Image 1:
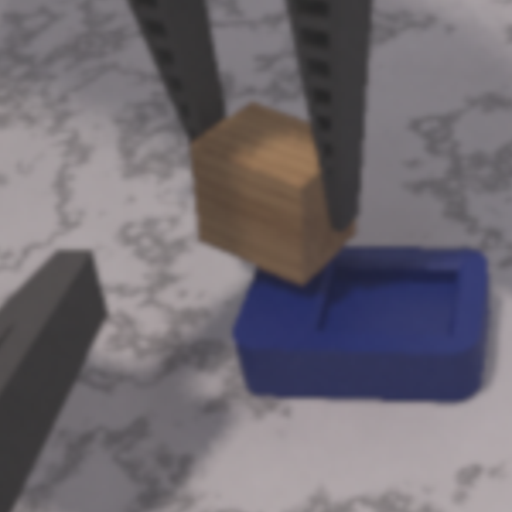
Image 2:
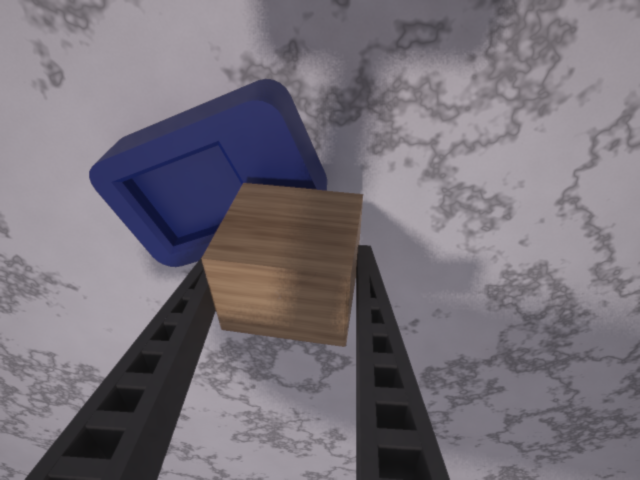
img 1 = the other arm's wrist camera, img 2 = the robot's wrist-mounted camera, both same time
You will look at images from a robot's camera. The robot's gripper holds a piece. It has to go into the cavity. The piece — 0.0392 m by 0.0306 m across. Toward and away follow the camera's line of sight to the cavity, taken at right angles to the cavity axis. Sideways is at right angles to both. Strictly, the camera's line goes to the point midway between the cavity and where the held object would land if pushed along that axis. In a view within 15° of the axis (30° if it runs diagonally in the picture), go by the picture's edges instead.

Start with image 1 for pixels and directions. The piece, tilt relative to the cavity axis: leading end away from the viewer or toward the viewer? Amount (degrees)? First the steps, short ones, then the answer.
If it were straight, the piece would be seen about 54° from end-on
It's seen about 52° from end-on
Its rear end leans 54 - 52 = 2° toward the viewer, so its leading end points away from the viewer
=> Away, 2 degrees
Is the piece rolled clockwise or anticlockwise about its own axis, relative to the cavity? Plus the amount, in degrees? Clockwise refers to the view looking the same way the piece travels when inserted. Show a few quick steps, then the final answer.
Across its leading end, its midline runs from x=230, y=220 to x=328, y=259
Matched to the cavity, that would run from x=220, y=233 to x=336, y=246
So it's rolled about 22° clockwise
=> Clockwise, 22 degrees
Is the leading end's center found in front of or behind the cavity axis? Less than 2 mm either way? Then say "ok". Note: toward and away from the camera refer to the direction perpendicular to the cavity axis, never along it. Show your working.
Image 1: leading end at x=278, y=239, cavity at x=388, y=294
Image 2: leading end at x=304, y=223, cavity at x=191, y=203
Let g be the gap along the axis, d the offset away from image 1's camera, and s the offset to the right in image 1
s ≈ -31.0 mm
In image 1 it looks 21.6 mm out along the axis: 0.77 g + 0.64 d + 0.04 s = 21.6
In image 2 it looks 35.7 mm across the axis (right is positive): 0.95 d - 0.32 s = 35.7
Solving: g = 7.1 mm, d = 27.1 mm
=> Behind
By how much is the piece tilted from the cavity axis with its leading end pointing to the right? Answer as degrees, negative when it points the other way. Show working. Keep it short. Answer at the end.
Leading end at x=278, y=239
30 mm back along its center line: x=275, y=161
If it were straight, that would be at x=263, y=161
The difference has a component of 12.0 px to the right
At about 3.36 px/mm, that's 12.0 / 3.36 = 3.6 mm
Its rear end leans asin(3.6 / 30) = 7° that way, so its leading end points to the left
=> -7
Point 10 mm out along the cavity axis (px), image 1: x=385, y=269
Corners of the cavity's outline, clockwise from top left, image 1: x=333, y=261, x=457, y=264, x=447, y=330, x=314, y=327
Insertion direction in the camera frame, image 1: [0.03, 0.78, 0.63]
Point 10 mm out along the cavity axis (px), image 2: x=183, y=219
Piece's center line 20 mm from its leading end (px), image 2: x=291, y=263
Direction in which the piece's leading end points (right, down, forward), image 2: [0.16, -0.66, 0.73]
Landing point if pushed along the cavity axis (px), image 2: x=305, y=212
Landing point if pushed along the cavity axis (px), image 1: x=281, y=257
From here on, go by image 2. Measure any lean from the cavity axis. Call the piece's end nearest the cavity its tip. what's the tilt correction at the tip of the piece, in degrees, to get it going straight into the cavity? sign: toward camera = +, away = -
-5°
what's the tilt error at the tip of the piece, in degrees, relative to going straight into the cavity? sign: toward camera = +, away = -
+5°
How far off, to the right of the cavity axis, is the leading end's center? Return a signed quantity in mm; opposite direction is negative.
39.1
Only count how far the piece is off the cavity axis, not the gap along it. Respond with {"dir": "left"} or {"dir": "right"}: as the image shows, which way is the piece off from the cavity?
{"dir": "right"}
